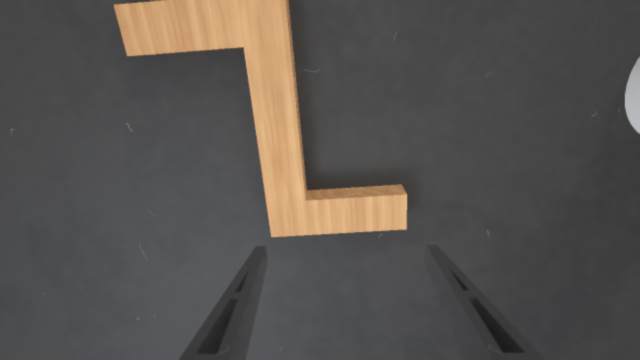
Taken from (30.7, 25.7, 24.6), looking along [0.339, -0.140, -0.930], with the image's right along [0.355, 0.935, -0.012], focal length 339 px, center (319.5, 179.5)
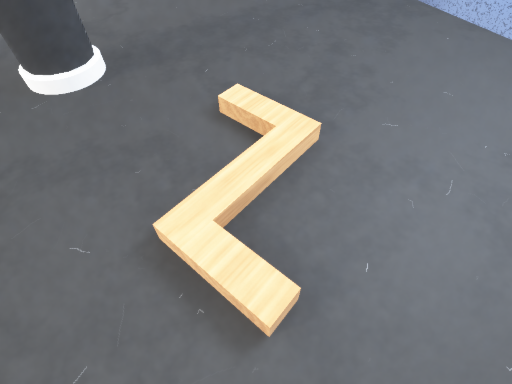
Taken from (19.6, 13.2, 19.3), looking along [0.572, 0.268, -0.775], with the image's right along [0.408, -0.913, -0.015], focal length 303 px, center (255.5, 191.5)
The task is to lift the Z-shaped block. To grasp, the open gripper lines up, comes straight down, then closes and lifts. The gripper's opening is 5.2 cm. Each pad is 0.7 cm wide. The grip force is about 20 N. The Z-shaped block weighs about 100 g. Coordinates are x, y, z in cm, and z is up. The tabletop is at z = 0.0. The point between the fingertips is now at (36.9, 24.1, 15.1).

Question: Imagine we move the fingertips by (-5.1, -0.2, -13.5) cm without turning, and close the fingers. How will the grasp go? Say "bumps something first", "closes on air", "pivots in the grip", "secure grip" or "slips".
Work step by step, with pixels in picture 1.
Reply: Open fingertips: (264, 74) and (344, 73)
Their height above the table: 1.6 cm
Way in: a finger hits the Z-shaped block at (263, 69).
Answer: bumps something first
